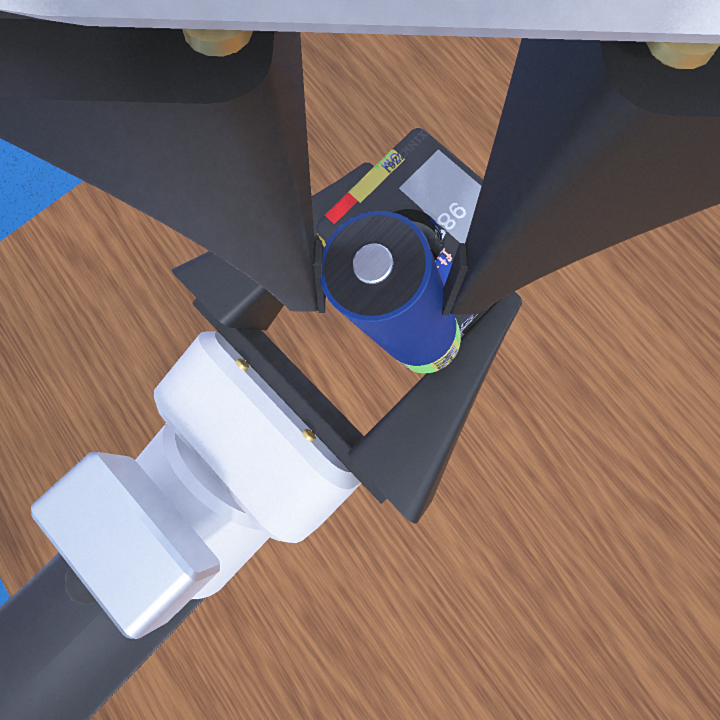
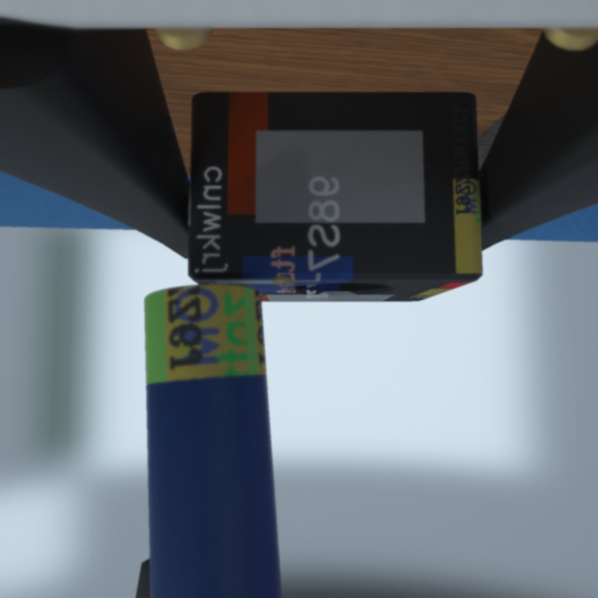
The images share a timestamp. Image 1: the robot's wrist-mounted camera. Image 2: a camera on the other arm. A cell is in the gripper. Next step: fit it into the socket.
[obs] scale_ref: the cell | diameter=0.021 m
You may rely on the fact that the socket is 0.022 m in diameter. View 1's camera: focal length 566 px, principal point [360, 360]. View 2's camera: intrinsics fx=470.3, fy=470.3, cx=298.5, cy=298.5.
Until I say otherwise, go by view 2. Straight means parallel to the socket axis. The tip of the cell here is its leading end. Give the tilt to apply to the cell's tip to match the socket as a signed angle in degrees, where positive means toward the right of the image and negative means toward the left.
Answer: +4°
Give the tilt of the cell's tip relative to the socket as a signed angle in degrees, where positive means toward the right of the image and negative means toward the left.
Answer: -4°
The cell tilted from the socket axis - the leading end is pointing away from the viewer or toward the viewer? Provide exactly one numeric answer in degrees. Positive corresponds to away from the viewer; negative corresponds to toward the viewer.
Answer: 6
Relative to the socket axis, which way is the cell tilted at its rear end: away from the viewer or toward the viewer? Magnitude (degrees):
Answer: toward, 6°
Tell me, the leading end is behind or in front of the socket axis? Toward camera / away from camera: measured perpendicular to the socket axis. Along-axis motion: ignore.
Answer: in front
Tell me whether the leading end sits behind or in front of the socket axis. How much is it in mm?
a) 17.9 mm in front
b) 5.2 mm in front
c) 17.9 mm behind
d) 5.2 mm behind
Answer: a
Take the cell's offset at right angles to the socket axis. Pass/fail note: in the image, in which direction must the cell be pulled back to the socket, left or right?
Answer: Right
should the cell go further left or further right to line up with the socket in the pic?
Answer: further right
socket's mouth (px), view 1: [407, 240]
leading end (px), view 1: [425, 338]
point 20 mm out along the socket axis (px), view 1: [404, 214]
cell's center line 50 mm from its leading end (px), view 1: [394, 294]
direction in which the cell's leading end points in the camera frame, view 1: [0.24, 0.16, 0.96]
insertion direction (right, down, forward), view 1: [0.12, 0.16, 0.98]
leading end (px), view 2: [204, 296]
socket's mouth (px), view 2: [340, 289]
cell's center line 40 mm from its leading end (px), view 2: [214, 528]
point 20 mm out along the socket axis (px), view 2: [341, 379]
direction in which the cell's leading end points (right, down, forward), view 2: [-0.08, -0.98, 0.19]
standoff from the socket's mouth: 3.4 mm
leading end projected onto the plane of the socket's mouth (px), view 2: [204, 277]
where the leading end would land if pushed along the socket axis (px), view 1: [425, 341]
